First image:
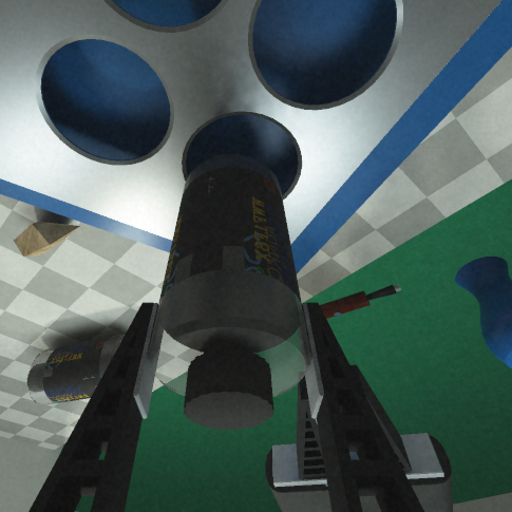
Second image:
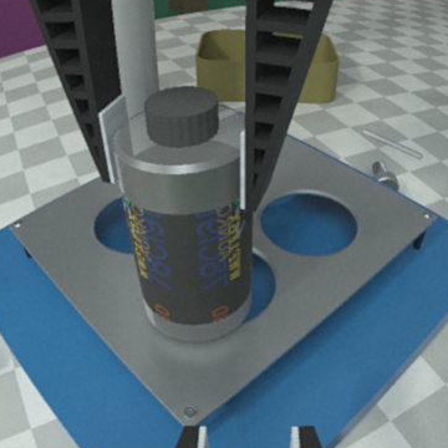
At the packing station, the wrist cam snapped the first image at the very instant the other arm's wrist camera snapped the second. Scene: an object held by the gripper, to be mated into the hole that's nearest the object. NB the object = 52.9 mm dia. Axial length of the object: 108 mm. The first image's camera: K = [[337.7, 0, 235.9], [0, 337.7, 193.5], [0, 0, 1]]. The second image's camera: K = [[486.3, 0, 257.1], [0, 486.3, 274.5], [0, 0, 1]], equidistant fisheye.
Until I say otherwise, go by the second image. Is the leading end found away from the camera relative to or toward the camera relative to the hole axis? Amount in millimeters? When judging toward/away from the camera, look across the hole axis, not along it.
toward, 13 mm
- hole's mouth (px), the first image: [241, 168]
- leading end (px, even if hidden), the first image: [232, 194]
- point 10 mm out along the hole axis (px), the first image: [242, 179]
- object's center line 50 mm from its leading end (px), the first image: [231, 263]
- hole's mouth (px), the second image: [219, 281]
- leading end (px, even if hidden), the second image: [198, 301]
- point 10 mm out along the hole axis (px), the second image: [218, 267]
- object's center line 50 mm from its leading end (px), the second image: [190, 224]
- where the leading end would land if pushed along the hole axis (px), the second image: [198, 301]
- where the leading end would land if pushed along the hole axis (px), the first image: [232, 193]
